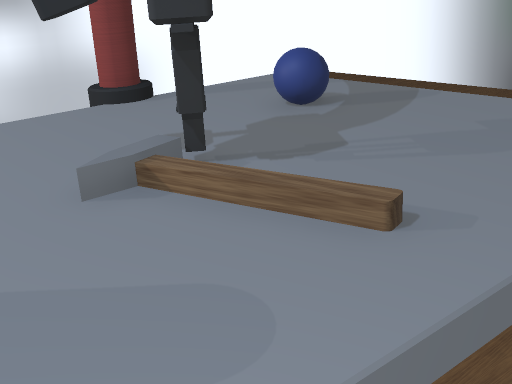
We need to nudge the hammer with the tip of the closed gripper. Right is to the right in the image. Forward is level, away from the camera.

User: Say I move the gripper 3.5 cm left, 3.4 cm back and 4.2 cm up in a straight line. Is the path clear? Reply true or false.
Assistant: false
